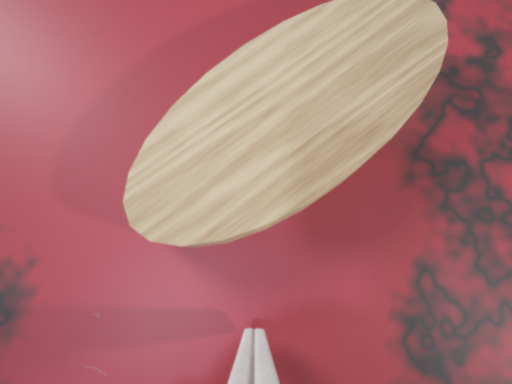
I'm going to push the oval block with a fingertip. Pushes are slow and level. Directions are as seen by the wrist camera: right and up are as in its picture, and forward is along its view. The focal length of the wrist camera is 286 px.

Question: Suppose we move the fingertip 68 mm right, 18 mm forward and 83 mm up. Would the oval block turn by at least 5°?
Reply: No.
